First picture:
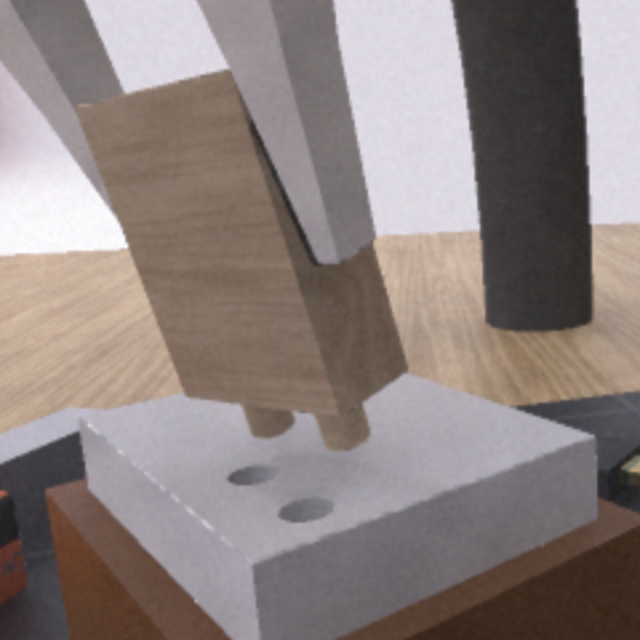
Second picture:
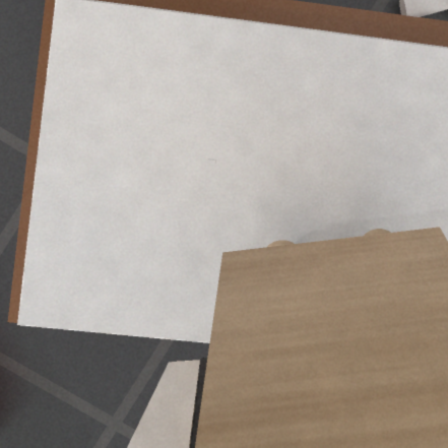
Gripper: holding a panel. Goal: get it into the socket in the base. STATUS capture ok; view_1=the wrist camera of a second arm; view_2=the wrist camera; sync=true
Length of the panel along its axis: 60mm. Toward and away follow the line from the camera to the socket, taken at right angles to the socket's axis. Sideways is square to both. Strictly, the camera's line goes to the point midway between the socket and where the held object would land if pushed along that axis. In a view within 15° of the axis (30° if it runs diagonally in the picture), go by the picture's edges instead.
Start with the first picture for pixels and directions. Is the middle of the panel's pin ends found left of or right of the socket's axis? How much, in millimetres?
Right, 6 mm

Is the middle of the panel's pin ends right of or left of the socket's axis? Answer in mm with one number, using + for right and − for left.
6
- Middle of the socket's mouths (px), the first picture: (278, 491)
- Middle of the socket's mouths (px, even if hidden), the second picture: (355, 294)
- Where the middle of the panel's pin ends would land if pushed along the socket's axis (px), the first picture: (312, 461)

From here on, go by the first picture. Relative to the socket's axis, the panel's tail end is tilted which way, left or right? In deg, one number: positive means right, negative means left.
-12

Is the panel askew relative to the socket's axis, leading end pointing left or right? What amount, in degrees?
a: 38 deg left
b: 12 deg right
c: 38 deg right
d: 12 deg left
b
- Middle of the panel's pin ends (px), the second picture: (330, 251)
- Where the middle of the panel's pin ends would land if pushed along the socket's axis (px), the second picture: (326, 243)
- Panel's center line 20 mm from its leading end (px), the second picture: (341, 313)
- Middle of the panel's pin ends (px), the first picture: (310, 435)

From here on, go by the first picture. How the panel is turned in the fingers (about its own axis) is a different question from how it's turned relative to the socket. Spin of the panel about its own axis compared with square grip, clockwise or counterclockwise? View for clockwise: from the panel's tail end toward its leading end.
Counterclockwise
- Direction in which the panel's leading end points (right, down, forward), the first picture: [0.21, 0.92, 0.34]

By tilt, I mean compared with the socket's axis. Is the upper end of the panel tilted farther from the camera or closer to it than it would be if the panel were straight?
closer

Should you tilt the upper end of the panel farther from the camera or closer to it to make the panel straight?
farther

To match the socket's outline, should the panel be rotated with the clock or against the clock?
with
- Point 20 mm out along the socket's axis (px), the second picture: (377, 338)
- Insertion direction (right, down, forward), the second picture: [-0.07, -0.04, 1.00]

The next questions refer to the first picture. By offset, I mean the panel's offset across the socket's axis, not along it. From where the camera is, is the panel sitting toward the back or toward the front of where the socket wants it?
back

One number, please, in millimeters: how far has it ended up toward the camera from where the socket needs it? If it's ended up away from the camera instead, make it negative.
-11 mm
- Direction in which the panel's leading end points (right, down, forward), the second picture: [-0.02, -0.25, 0.97]
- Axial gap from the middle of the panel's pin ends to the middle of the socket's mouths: 5 mm
